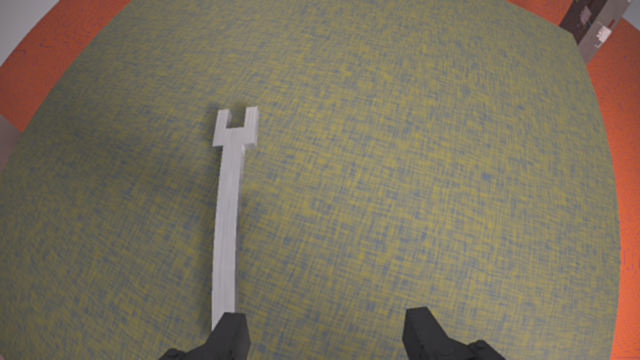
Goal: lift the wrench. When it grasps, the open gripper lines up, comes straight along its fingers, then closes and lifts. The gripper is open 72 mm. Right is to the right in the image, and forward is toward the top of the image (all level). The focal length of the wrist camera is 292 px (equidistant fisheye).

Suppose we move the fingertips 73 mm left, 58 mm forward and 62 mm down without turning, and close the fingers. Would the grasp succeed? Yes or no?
Yes
